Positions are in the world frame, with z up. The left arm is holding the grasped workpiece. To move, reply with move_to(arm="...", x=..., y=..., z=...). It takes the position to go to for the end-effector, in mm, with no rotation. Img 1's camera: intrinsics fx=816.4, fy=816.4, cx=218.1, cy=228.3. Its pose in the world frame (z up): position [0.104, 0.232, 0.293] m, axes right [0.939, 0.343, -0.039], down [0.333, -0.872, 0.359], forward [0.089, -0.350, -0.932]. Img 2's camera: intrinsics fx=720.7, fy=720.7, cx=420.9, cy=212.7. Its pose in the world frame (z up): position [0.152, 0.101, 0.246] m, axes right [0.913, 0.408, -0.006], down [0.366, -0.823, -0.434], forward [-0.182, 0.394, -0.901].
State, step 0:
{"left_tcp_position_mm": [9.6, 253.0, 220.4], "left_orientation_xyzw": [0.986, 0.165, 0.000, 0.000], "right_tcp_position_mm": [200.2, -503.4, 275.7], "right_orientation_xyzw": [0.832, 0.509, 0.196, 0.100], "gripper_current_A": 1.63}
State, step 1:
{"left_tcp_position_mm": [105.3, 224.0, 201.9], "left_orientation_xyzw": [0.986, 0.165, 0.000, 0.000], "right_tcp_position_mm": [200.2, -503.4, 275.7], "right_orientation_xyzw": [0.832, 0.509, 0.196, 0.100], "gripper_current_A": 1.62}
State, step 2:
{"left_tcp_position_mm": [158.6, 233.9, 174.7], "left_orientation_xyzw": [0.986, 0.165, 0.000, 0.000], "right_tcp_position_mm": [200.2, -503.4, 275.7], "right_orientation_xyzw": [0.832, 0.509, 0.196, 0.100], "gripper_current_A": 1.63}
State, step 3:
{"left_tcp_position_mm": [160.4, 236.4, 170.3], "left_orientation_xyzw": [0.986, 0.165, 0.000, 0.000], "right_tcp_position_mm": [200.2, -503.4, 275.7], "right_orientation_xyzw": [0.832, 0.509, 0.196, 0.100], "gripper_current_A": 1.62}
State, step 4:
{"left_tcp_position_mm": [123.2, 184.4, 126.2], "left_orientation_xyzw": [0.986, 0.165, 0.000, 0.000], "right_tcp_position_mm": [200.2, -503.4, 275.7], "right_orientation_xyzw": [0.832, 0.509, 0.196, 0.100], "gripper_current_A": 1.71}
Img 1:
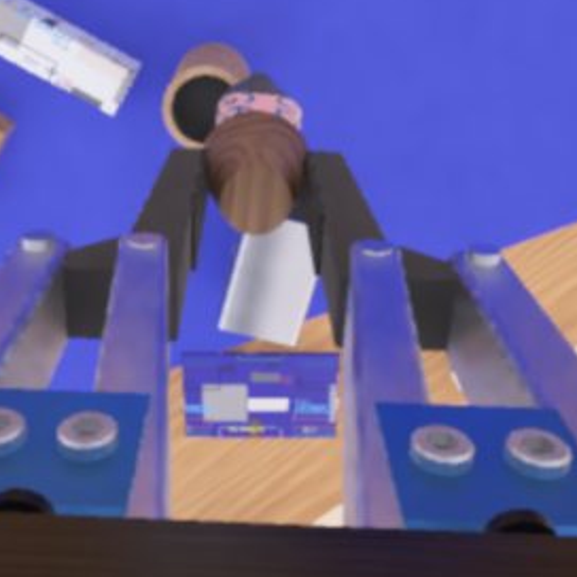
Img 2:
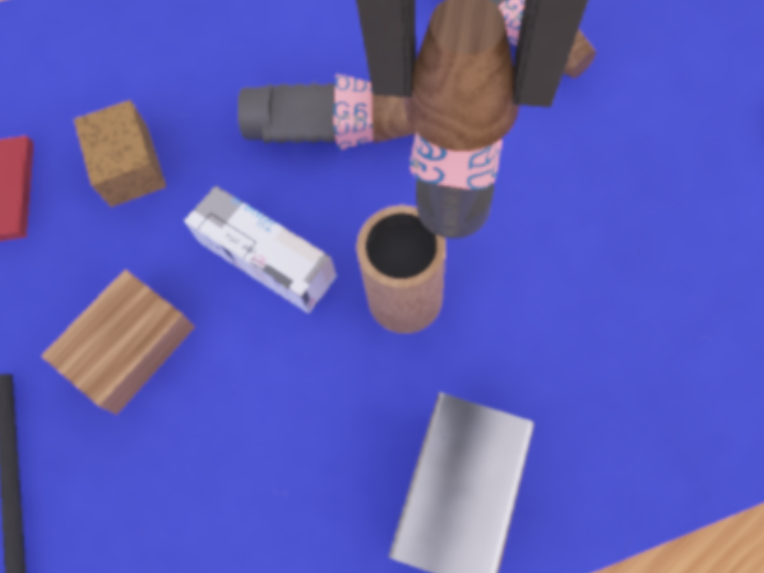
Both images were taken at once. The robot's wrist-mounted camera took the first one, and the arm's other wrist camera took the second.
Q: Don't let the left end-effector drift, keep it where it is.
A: move_to(arm="left", x=123.2, y=184.4, z=126.2)
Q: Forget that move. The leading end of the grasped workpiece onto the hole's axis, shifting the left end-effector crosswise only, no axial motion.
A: move_to(arm="left", x=110.7, y=175.8, z=126.2)
